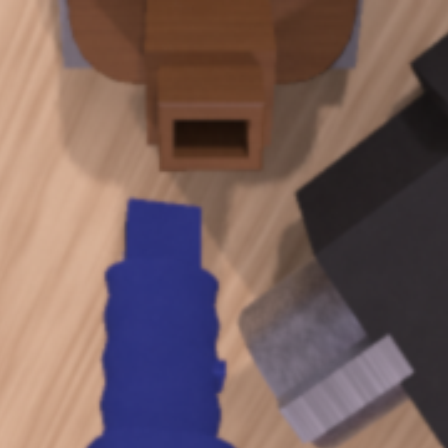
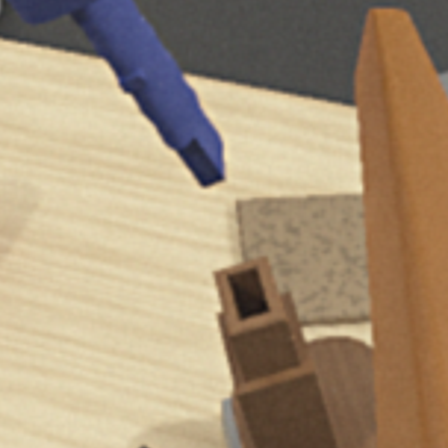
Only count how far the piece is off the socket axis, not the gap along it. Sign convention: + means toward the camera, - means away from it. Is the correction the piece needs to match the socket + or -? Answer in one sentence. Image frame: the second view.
The correction is +.
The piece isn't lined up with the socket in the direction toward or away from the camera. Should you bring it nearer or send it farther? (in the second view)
Nearer
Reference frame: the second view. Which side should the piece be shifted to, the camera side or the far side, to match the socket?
The camera side, 7 mm.
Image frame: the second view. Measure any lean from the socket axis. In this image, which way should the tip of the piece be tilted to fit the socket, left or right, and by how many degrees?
Left, 13 degrees
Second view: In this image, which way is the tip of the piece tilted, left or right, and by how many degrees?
Right, 13 degrees
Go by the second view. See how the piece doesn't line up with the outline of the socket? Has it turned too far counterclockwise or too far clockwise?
clockwise
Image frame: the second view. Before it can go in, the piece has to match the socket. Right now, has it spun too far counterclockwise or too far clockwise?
clockwise
